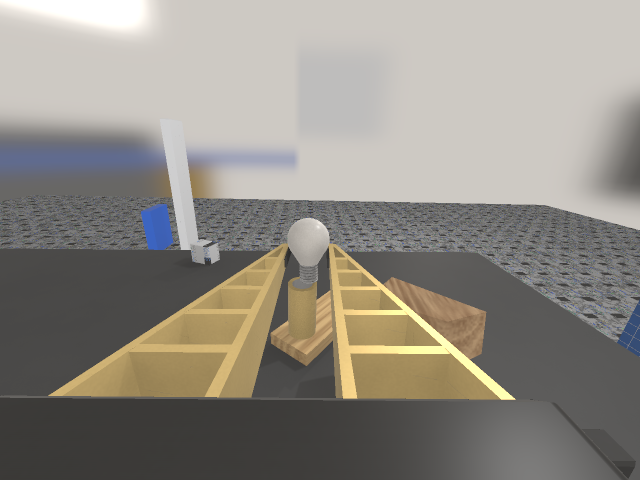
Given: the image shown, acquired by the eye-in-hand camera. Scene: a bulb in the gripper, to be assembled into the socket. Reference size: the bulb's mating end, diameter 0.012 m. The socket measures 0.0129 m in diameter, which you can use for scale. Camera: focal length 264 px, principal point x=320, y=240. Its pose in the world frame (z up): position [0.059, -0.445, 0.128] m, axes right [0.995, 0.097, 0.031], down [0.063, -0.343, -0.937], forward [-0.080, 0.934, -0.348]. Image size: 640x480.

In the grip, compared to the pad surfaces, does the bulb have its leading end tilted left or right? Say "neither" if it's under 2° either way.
neither

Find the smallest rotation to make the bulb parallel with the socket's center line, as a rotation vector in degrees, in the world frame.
[2, 2, 0]

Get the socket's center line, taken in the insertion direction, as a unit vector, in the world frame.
[0.00, 0.00, -1.00]

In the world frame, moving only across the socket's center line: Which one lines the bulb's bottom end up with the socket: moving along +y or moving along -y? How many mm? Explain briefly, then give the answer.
Move right ≈ -4.0 mm, along [0.99, 0.14, 0.00]
Move farther from the camera ≈ -1.7 mm, along [-0.14, 0.99, 0.00]
y: -4.0 × 0.14 + -1.7 × 0.99 = -2.2 mm
So: 2.2 mm -y

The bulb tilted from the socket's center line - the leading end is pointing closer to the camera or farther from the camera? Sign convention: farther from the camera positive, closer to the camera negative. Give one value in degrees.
-2

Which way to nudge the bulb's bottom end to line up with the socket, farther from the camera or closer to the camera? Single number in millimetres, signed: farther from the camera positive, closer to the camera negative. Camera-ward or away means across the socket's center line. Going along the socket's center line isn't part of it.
-1.7

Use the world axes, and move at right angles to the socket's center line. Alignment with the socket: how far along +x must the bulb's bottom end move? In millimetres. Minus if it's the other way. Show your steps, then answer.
Move right ≈ -4.0 mm, along [0.99, 0.14, 0.00]
Move farther from the camera ≈ -1.7 mm, along [-0.14, 0.99, 0.00]
x: -4.0 × 0.99 + -1.7 × -0.14 = -3.7 mm
So: -3.7
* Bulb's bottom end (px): x=308, y=279
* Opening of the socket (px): x=302, y=283
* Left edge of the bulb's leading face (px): x=299, y=279
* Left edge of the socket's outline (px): x=292, y=283
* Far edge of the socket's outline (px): x=302, y=278
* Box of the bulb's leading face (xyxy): [299, 275, 317, 283]
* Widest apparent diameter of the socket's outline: 20 px
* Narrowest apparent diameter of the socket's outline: 10 px
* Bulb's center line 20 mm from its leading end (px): x=308, y=249
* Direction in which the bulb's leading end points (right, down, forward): [0.00, 0.95, 0.32]
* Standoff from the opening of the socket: 1.9 mm
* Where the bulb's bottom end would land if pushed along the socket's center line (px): x=308, y=282
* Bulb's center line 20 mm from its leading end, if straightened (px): x=309, y=250
